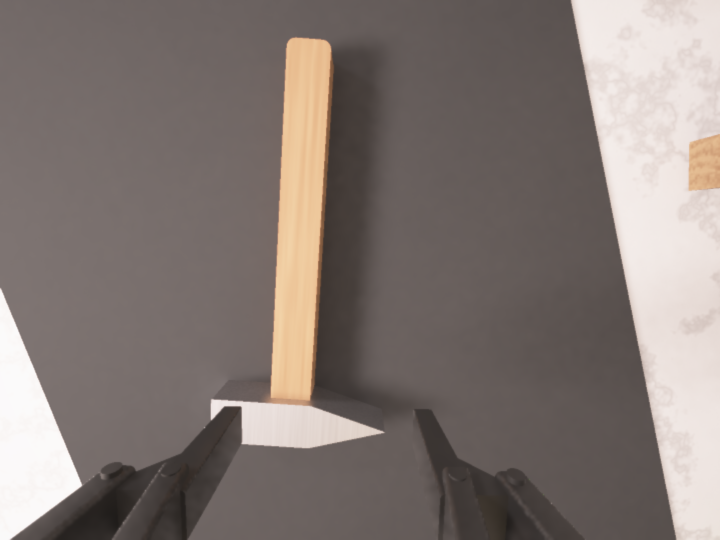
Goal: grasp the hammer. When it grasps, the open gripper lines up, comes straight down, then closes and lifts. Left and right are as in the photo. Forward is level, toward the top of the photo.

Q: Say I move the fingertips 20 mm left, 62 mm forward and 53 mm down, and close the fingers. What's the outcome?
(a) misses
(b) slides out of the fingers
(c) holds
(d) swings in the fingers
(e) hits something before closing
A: a
